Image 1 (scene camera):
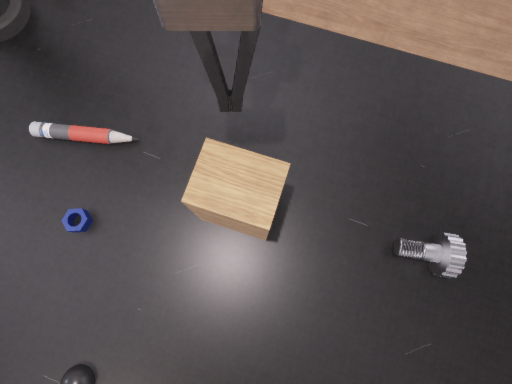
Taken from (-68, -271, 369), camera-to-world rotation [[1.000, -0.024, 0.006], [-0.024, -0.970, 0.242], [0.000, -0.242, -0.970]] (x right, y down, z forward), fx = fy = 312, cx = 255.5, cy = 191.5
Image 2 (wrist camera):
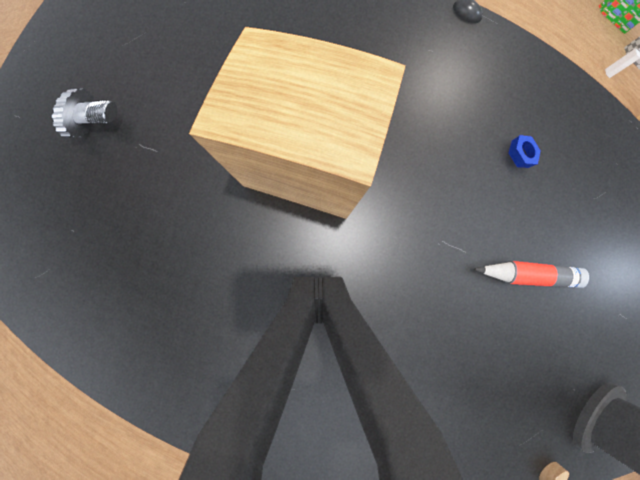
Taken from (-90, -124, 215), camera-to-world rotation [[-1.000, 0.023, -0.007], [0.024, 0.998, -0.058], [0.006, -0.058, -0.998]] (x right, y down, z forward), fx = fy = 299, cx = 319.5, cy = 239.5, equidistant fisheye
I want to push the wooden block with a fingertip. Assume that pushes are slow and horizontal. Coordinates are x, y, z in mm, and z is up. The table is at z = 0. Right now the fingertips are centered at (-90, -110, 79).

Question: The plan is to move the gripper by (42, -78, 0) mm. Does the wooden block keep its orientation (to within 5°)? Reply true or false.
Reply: false
